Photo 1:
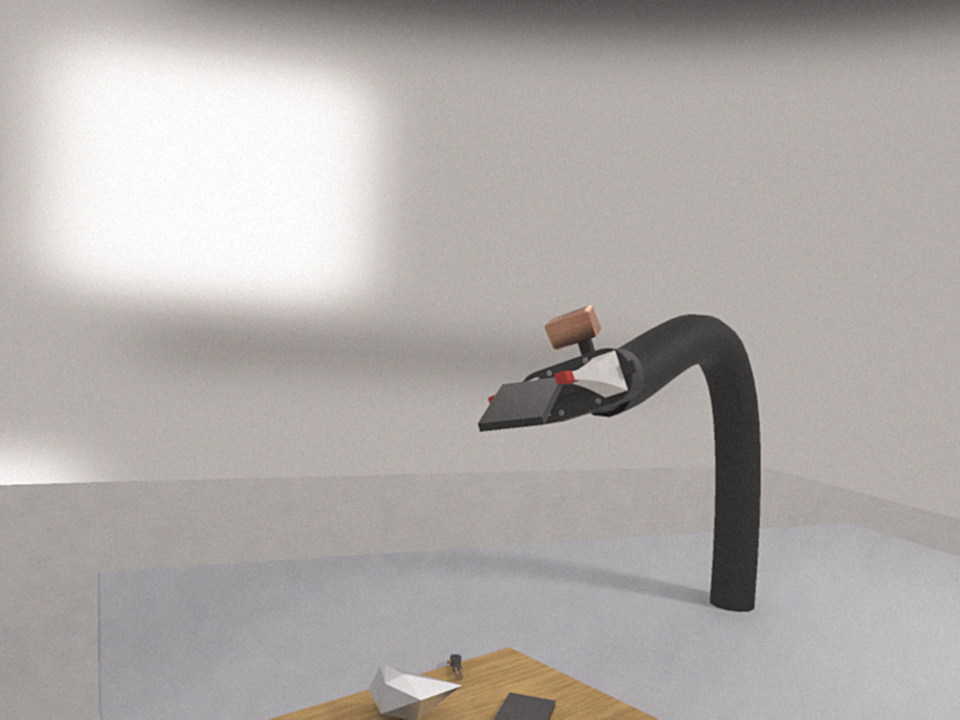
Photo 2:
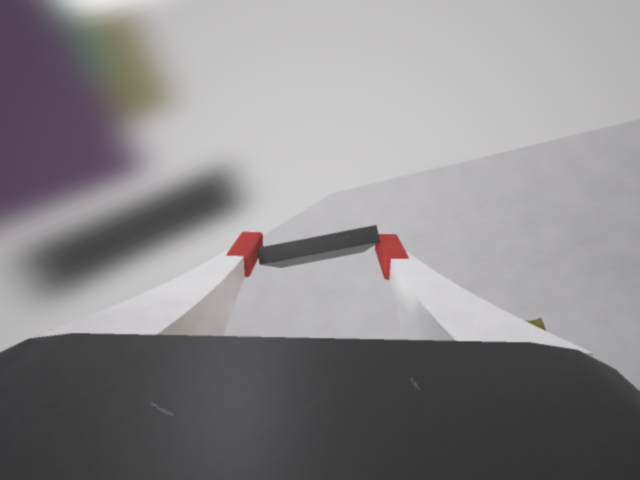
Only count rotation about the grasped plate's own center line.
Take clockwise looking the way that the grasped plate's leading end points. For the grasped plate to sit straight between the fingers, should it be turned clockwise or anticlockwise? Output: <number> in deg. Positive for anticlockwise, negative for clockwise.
-11.9
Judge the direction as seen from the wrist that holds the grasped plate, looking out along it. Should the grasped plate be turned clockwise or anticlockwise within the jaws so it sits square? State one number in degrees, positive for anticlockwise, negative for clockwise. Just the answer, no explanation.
-11.9
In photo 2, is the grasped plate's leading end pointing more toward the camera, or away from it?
away
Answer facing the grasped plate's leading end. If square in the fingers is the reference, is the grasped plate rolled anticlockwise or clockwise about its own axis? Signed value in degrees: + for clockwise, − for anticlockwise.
11.9
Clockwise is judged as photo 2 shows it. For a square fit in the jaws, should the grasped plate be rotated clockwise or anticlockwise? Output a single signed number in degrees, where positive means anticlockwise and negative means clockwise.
-11.9
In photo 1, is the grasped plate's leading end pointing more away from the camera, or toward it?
toward
